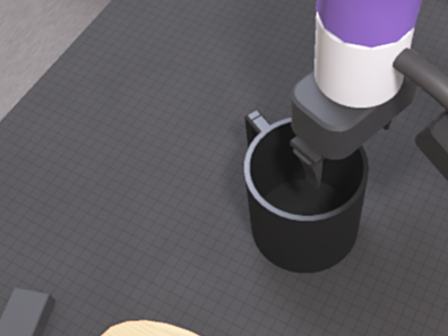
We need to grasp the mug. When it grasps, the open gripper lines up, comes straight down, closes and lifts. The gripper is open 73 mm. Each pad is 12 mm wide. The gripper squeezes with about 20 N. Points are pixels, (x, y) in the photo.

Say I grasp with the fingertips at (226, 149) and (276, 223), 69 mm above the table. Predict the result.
A finger hits the mug on the way in.
